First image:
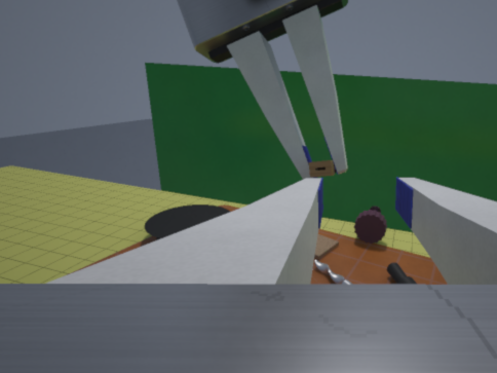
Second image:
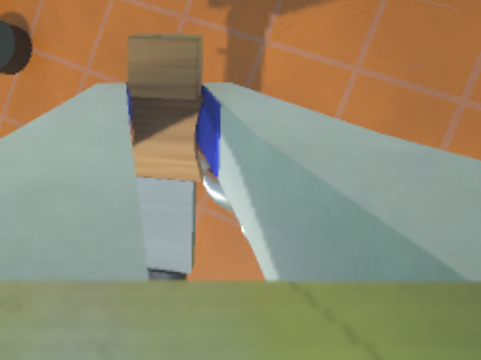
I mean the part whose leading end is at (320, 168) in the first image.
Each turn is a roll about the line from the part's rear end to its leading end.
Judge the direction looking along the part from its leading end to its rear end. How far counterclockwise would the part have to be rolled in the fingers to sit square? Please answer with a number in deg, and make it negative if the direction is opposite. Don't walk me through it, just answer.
14.6
